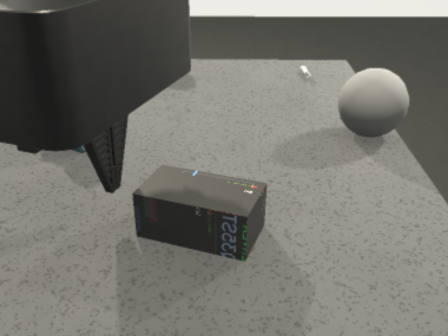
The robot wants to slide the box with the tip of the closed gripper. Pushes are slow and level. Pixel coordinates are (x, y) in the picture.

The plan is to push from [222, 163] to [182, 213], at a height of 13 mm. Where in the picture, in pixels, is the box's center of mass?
[201, 210]

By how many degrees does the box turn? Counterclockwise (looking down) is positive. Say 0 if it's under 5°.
37
